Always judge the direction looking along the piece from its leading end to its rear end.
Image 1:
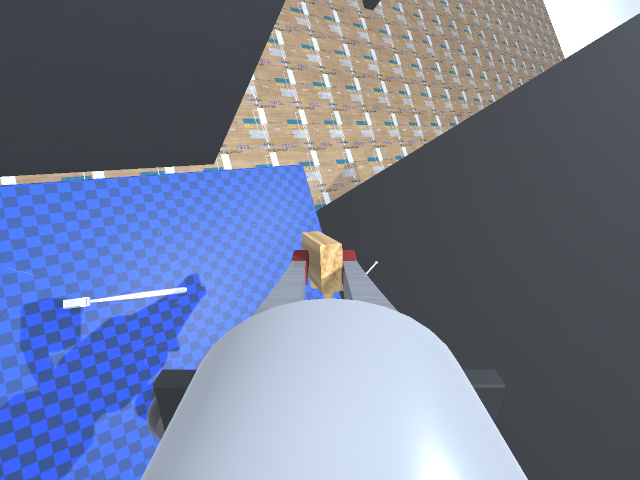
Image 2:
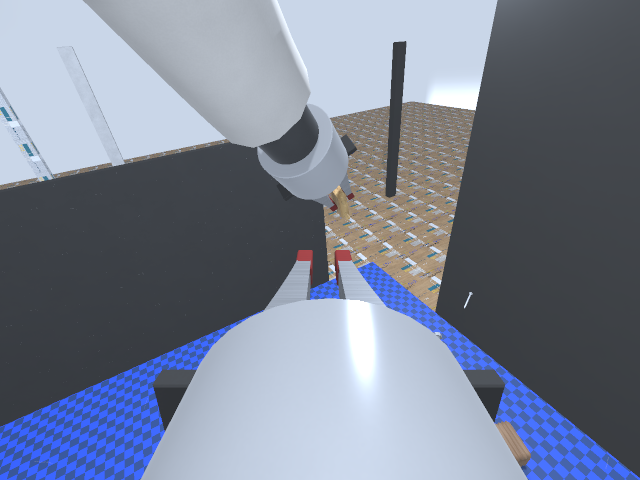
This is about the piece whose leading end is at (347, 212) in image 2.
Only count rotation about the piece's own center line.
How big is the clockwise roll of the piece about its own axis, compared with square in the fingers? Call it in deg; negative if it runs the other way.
16

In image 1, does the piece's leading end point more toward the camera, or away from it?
away

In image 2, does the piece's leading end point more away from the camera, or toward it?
toward
